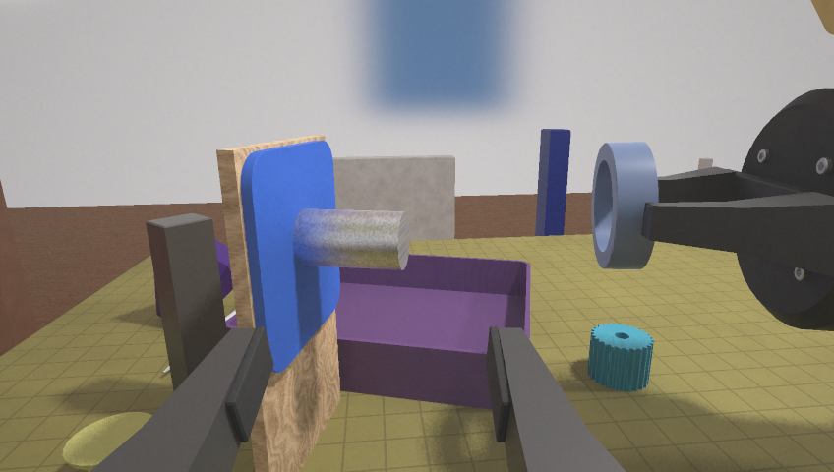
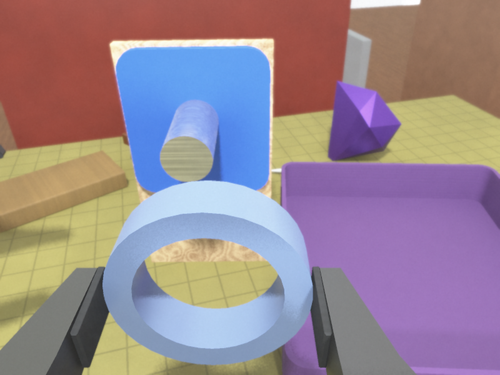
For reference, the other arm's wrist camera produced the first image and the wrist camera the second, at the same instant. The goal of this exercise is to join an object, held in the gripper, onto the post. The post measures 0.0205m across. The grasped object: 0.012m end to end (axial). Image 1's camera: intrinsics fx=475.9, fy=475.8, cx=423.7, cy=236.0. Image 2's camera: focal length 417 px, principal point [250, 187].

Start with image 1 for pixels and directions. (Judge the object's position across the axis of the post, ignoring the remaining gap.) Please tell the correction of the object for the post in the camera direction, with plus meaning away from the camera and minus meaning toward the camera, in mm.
-13.2 mm

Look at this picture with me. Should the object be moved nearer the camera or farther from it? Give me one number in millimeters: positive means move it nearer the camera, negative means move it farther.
+13.2 mm

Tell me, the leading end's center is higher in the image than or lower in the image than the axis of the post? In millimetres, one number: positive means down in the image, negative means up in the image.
-14.3

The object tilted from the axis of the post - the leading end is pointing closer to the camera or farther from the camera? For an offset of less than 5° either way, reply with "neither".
neither

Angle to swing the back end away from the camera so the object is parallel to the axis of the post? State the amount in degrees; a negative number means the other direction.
1

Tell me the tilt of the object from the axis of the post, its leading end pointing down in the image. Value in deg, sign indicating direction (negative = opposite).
2

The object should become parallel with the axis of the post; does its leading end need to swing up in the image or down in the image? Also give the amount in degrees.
up, 2°
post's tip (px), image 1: [404, 240]
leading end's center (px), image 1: [602, 206]
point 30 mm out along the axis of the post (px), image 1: [490, 244]
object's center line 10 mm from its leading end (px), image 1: [632, 206]
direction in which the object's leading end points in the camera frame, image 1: [-0.99, 0.00, 0.17]
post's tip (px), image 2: [186, 159]
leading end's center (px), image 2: [212, 260]
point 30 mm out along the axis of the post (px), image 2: [174, 204]
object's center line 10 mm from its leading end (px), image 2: [209, 291]
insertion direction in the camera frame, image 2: [0.00, -0.55, 0.84]
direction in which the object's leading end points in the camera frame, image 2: [0.00, -0.52, 0.86]
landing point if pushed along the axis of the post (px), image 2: [226, 134]
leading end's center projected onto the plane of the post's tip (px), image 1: [412, 201]
